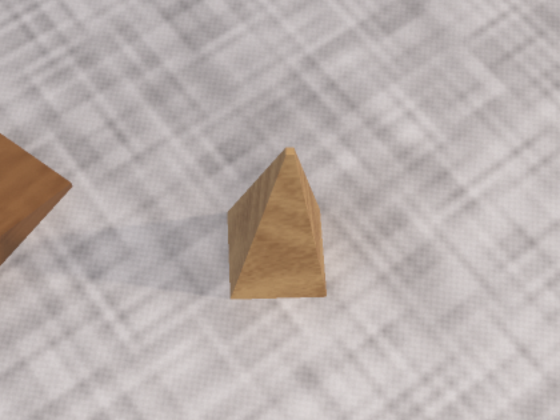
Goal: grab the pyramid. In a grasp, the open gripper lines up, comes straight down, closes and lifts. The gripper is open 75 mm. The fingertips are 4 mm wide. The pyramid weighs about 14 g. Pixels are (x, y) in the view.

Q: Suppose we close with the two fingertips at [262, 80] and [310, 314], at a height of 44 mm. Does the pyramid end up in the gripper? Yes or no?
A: Yes
